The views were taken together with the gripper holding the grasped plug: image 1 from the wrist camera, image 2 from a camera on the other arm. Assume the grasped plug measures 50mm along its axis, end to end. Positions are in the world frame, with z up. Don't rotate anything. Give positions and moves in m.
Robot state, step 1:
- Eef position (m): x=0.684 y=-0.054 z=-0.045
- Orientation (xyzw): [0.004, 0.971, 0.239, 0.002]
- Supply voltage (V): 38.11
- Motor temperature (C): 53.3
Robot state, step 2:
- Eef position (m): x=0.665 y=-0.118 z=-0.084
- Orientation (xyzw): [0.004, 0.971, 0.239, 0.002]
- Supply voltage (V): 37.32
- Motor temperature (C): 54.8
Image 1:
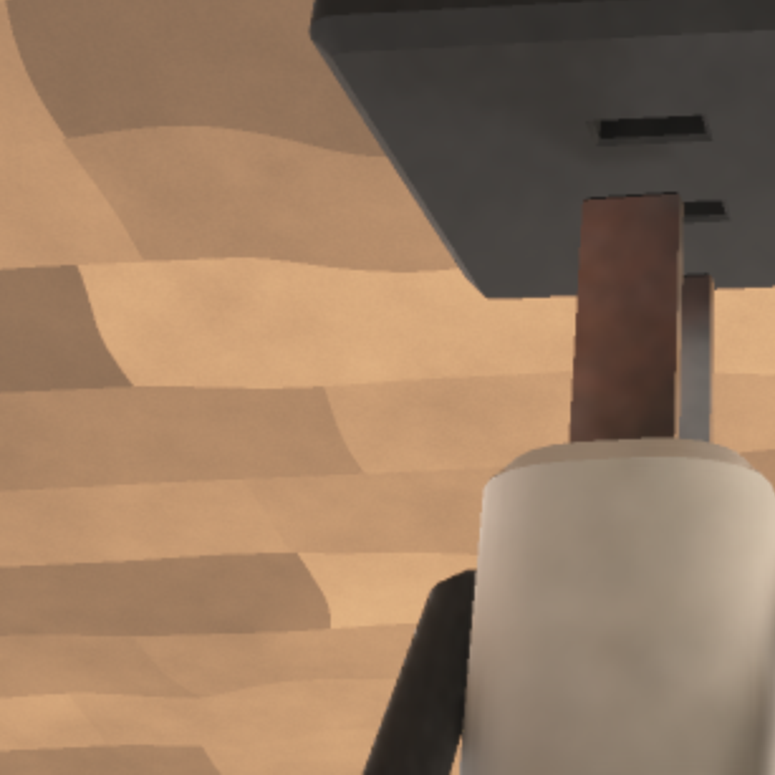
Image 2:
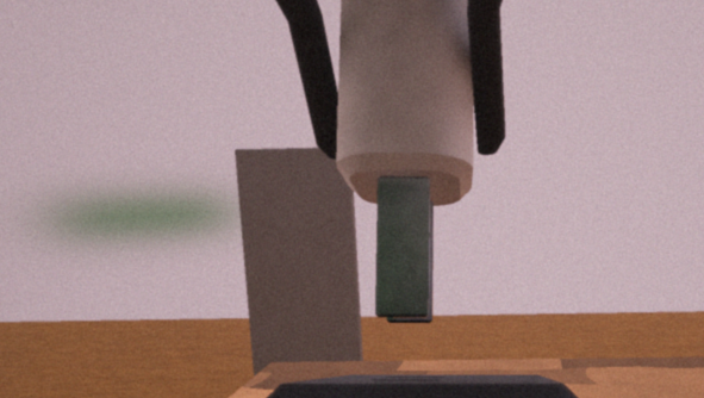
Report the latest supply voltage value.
37.32 V
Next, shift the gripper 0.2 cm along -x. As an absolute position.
x=0.663 y=-0.118 z=-0.084
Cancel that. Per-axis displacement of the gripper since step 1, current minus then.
x=-0.019 y=-0.064 z=-0.039
